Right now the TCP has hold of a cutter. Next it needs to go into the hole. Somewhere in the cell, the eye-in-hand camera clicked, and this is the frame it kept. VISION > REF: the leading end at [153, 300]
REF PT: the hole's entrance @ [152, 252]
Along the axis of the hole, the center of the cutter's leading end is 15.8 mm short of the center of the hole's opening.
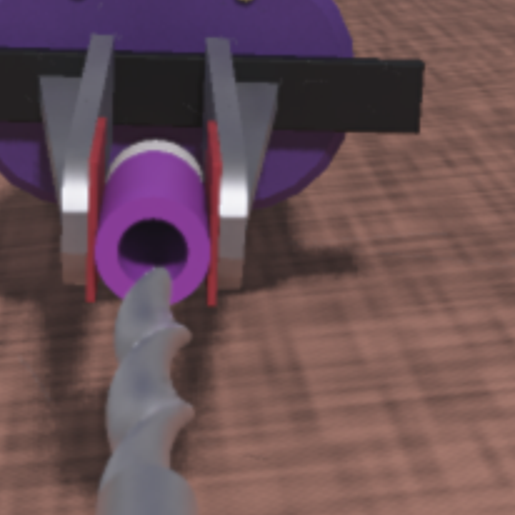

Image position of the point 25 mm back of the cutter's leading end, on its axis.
[151, 372]
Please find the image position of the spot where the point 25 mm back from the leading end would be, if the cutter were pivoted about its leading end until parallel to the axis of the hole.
[151, 372]
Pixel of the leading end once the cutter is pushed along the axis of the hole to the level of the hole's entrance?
[154, 263]
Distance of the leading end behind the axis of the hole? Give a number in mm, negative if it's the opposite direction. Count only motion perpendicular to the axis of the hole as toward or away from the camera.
1.6
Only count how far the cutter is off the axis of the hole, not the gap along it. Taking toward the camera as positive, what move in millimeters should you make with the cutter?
1.6 mm
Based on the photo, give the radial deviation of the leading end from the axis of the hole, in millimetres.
1.7
